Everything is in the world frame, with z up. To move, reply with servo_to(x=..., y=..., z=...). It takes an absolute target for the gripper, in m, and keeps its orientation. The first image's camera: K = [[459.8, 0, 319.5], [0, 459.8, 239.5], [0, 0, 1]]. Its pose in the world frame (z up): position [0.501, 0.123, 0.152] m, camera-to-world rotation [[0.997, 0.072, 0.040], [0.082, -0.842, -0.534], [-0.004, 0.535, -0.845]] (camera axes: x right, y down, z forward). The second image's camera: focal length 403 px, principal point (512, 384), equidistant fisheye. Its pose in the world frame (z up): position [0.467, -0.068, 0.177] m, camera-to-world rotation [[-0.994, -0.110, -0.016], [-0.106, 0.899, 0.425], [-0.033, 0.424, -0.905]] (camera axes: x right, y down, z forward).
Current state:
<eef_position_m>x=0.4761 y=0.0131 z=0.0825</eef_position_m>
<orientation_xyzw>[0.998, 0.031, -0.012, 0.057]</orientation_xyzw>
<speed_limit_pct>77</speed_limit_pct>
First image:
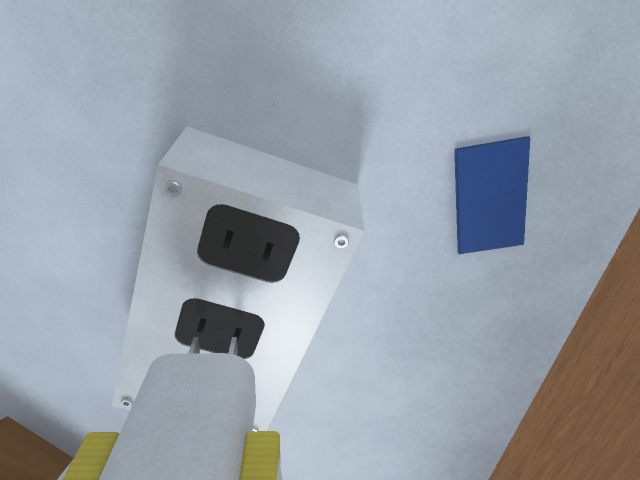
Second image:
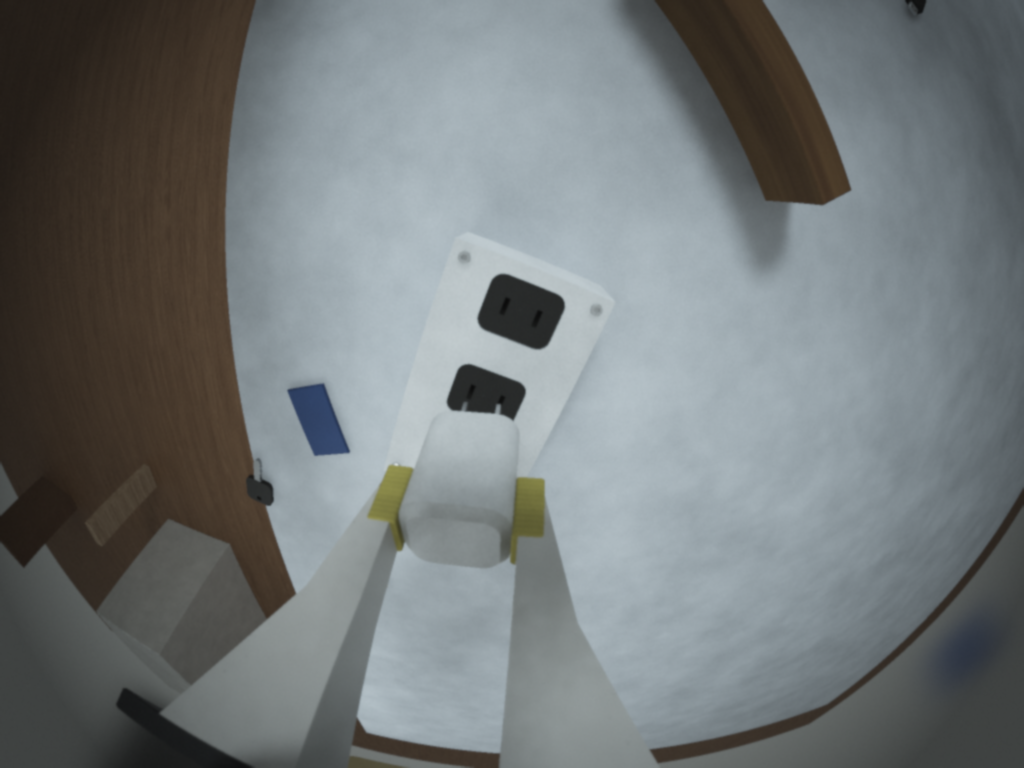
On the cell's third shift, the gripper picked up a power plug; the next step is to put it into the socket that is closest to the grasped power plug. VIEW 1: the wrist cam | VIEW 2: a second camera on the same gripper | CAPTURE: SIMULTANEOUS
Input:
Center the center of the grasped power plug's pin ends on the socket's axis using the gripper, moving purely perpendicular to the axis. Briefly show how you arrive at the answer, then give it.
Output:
Now at x=0.4761 y=0.0131 z=0.0825
Move by x=-0.0005 y=-0.0012 z=0.0000
x: 0.4761 - 0.0005 = 0.4756
y: 0.0131 - 0.0012 = 0.0119
z: 0.0825 + 0.0000 = 0.0825
Answer: servo_to(x=0.4756, y=0.0119, z=0.0825)
